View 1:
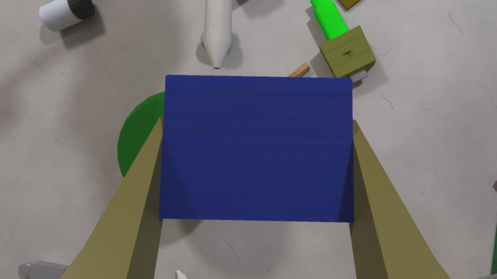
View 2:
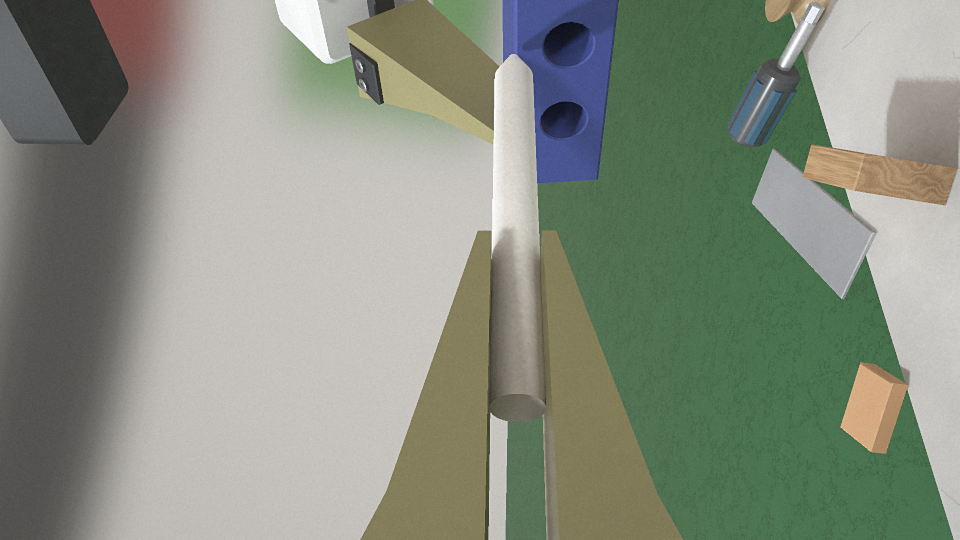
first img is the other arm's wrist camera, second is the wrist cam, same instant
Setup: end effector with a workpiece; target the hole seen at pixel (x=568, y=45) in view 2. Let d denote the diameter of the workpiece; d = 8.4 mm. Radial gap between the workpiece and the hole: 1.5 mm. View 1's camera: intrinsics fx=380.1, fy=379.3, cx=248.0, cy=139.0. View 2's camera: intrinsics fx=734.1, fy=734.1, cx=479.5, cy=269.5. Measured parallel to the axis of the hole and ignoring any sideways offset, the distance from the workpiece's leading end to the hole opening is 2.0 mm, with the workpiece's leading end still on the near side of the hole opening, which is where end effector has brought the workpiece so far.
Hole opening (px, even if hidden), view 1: (216, 85)
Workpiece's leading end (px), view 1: (216, 68)
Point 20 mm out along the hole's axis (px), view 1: (218, 28)
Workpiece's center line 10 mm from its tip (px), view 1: (217, 36)
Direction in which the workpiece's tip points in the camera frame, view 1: [-0.03, 1.00, -0.05]
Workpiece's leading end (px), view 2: (513, 57)
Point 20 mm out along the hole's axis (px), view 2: (580, 99)
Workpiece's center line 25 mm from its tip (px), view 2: (514, 128)
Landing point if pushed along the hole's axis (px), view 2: (512, 52)
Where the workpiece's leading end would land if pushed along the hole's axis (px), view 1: (216, 74)
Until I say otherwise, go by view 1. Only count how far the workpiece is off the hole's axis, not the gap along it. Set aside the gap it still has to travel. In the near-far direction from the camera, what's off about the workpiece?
It's too near the camera.
